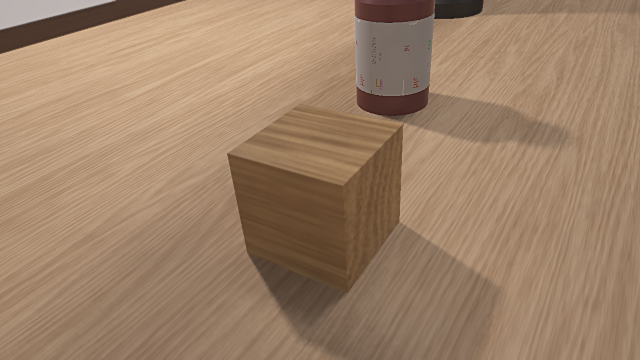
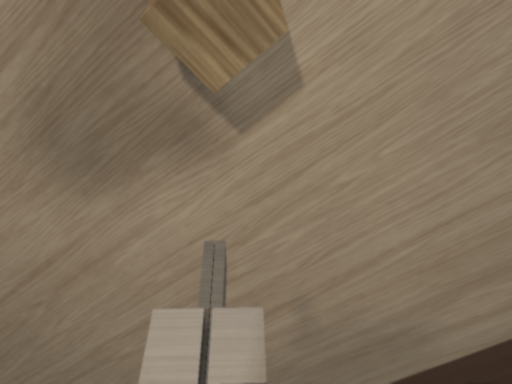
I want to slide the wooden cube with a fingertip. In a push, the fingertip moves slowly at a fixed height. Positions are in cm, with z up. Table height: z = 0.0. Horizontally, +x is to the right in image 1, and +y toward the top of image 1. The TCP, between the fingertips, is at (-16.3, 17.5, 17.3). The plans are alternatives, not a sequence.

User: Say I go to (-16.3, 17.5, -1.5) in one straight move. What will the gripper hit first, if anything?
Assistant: The wooden cube

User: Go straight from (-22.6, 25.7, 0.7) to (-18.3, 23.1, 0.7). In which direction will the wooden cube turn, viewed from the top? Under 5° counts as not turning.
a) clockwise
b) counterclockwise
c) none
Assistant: a

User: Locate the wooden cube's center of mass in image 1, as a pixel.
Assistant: (322, 190)

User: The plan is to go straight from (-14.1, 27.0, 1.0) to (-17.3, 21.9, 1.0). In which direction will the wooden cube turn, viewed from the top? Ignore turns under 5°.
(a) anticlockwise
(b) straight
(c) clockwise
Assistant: b

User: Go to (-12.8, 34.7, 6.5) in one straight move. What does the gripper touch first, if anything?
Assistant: The bottle
